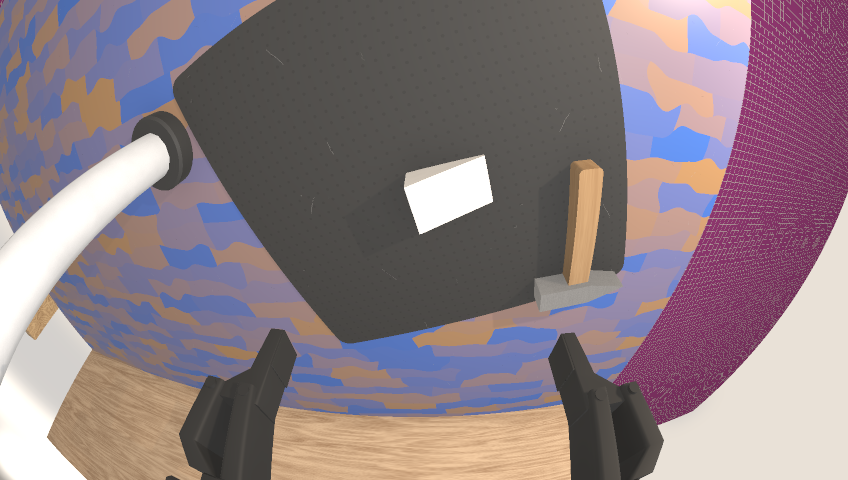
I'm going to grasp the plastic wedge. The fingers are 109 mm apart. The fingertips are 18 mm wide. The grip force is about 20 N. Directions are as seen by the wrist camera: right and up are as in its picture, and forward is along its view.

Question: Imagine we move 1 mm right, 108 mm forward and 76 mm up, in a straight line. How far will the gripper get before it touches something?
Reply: All the way

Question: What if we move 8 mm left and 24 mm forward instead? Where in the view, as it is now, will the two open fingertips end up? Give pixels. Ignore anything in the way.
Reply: (295, 326) and (518, 331)

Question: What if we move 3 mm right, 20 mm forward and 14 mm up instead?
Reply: (313, 301) and (545, 303)
